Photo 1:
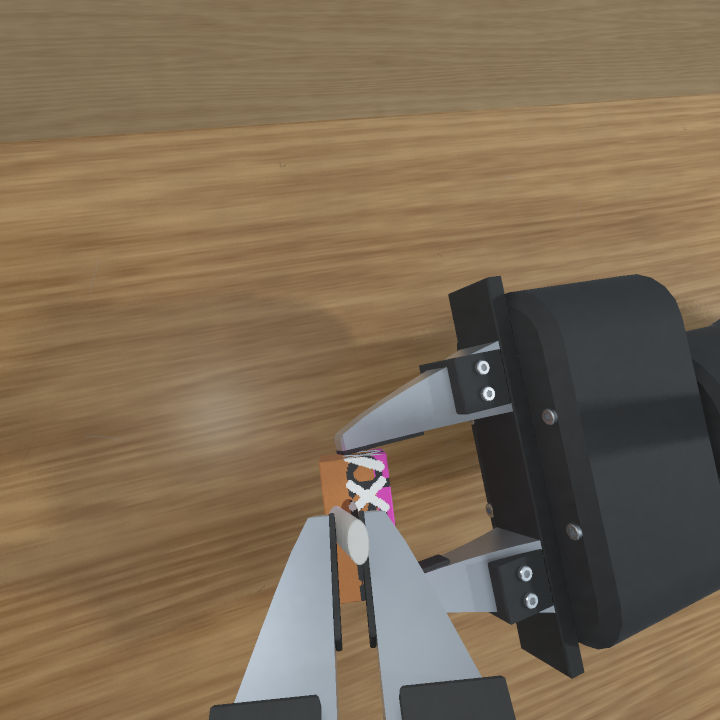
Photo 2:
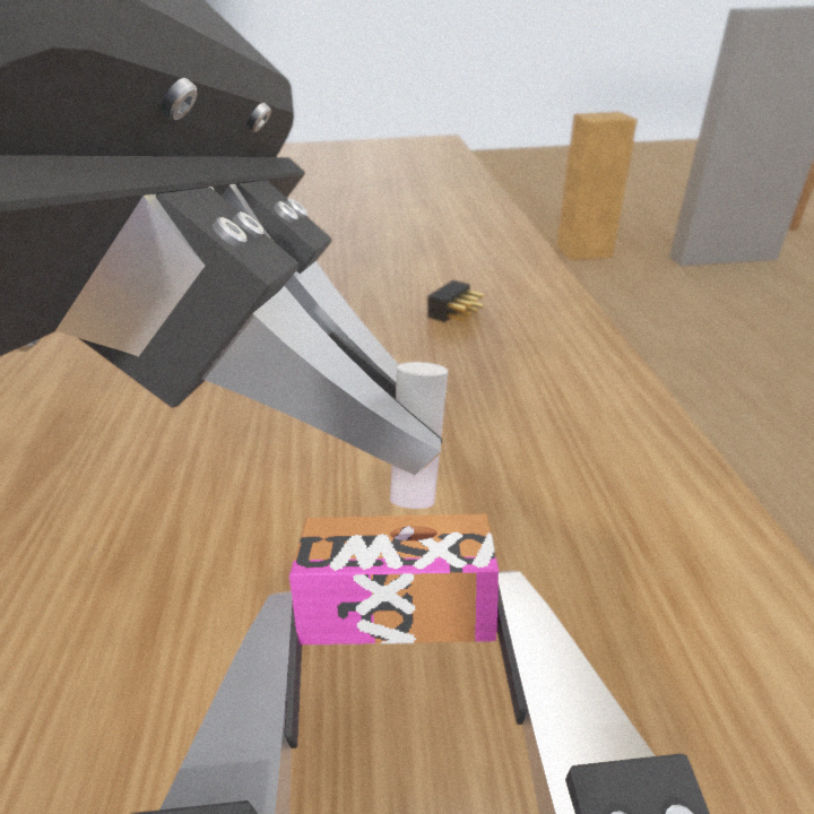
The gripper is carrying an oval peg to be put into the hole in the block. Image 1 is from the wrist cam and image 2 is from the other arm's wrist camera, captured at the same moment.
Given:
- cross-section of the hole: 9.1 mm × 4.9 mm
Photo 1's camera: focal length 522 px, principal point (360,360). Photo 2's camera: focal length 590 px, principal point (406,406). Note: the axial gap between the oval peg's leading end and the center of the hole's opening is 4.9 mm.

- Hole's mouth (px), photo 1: (349,516)
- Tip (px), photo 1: (336,523)
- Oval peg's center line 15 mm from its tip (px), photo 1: (346,531)
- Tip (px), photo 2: (412,501)
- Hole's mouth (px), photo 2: (413,533)
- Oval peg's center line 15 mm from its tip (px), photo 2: (417,438)
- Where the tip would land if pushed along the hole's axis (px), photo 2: (412,523)
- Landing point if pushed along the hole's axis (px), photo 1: (336,518)
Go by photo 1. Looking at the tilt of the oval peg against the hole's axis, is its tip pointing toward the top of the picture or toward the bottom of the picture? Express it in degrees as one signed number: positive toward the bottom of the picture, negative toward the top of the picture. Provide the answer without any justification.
+6
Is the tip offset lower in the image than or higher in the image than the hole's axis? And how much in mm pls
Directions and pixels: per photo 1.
0.5 mm lower
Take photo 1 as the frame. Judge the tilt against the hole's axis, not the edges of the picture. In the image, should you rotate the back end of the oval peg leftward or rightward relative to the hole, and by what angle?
Leftward, 9°
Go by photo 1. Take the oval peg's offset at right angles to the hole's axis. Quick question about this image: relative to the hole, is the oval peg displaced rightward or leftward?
It's displaced leftward.
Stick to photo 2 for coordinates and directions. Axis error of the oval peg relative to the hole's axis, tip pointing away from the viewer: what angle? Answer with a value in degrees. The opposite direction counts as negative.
+9
